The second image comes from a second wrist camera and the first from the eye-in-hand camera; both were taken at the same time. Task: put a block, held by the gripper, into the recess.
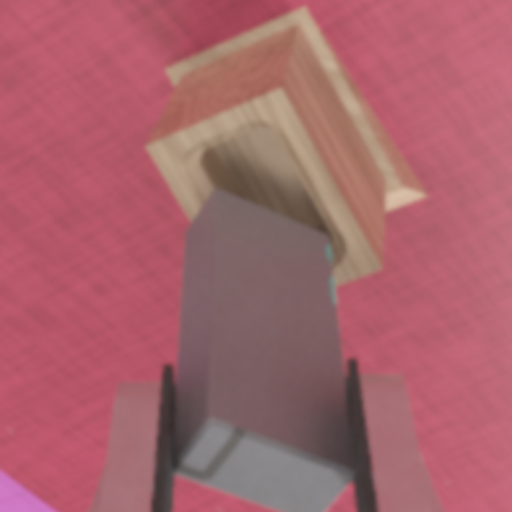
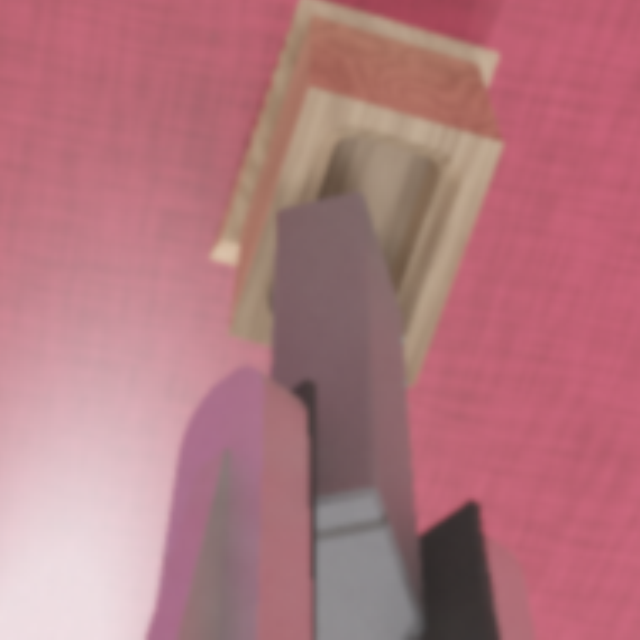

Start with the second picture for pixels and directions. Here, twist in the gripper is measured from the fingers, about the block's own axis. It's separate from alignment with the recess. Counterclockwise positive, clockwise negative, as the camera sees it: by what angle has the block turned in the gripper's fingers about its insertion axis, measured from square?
-30°
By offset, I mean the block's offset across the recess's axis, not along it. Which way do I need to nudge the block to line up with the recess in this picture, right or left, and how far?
Right, 2.4 mm
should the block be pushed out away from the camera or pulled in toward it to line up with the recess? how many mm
pulled in toward the camera, 1.2 mm
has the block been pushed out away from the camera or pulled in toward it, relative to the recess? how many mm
pushed out away from the camera, 1.2 mm
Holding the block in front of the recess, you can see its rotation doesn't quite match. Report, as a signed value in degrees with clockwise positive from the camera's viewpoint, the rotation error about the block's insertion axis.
-32 degrees
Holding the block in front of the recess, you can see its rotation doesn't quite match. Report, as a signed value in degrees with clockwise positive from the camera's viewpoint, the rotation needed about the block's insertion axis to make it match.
+32 degrees
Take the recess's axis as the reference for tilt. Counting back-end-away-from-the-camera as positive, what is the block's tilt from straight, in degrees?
13 degrees
